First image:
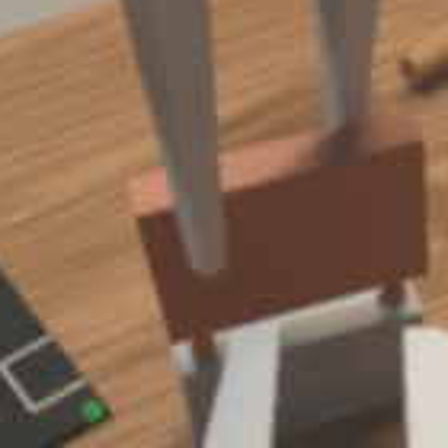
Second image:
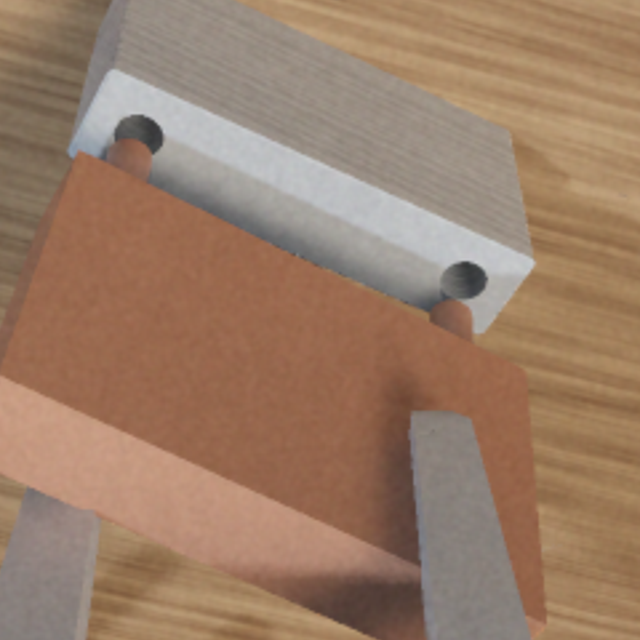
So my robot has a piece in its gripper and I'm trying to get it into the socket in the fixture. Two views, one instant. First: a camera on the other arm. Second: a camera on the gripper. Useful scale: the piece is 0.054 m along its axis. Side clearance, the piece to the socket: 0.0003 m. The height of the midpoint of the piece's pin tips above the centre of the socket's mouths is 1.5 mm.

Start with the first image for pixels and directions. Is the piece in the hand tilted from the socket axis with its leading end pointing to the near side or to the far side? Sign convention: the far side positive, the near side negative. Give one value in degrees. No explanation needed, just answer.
1

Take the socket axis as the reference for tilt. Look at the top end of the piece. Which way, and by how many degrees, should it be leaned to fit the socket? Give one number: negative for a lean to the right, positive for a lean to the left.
-3°

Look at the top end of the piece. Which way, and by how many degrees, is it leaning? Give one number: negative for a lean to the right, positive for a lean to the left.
+3°

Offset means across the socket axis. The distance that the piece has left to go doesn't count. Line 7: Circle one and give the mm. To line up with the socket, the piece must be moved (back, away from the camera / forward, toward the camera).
Back, away from the camera, 3.1 mm

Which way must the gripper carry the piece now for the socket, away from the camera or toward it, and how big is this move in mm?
Away from the camera, 3.1 mm.

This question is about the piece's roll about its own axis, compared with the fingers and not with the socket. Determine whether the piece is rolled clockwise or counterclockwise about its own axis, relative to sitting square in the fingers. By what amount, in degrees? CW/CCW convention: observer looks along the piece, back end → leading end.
Clockwise, 27 degrees

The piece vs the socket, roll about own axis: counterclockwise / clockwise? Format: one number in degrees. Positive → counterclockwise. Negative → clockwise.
-1

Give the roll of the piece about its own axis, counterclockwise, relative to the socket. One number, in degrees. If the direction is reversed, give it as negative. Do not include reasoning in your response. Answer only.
-1

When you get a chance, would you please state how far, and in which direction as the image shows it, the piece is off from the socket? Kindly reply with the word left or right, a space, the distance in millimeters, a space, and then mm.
right 0.9 mm
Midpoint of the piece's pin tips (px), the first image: (300, 327)
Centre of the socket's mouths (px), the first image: (296, 321)
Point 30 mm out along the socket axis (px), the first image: (289, 232)
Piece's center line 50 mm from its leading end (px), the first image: (276, 174)
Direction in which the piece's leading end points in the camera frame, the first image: [0.07, 0.68, 0.73]
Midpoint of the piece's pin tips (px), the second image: (294, 237)
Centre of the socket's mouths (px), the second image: (305, 210)
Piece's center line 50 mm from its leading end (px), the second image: (260, 513)
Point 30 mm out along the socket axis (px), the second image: (303, 361)
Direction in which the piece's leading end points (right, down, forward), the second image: [0.08, -0.57, 0.82]
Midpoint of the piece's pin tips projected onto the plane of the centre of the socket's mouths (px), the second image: (294, 230)
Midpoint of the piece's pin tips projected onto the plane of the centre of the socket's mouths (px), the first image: (301, 331)

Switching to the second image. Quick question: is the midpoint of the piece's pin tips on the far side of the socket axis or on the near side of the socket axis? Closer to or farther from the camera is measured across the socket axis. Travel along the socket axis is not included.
Far side

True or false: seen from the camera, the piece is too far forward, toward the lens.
False
